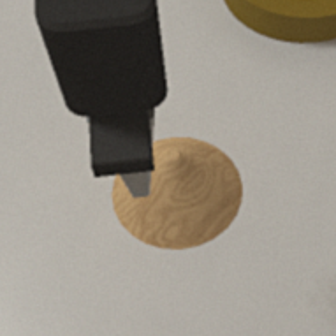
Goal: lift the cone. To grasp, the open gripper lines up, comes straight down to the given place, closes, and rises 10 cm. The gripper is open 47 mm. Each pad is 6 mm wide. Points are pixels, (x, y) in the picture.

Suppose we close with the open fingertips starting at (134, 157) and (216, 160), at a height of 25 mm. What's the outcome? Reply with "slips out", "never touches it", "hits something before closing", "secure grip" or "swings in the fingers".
slips out
